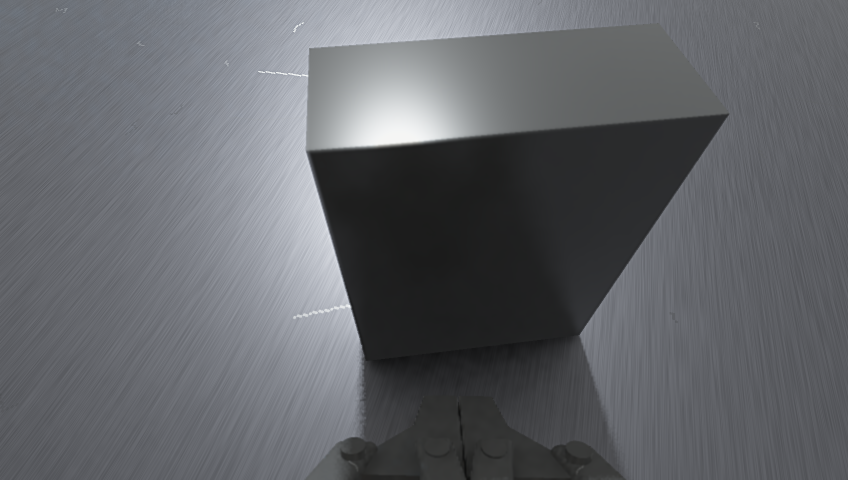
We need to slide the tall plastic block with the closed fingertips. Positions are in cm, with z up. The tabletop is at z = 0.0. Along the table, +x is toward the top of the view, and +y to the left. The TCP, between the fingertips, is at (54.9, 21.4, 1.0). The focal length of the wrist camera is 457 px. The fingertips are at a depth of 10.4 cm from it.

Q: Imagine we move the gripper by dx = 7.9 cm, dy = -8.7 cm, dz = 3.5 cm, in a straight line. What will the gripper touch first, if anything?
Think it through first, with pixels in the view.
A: Path of the gripper's tip: (457, 413) to (781, 68)
Height above the table: 1.0 cm to 4.6 cm
After 2.8 cm, a finger hits the tall plastic block at (511, 306).
Answer: The tall plastic block

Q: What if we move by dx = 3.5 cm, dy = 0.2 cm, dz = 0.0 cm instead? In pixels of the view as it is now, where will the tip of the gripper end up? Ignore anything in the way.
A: (442, 279)

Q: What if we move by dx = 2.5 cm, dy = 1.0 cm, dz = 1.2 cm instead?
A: (412, 291)

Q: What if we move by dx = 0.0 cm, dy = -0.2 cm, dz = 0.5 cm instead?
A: (467, 408)

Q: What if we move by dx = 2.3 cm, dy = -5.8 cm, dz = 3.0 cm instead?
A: (749, 257)
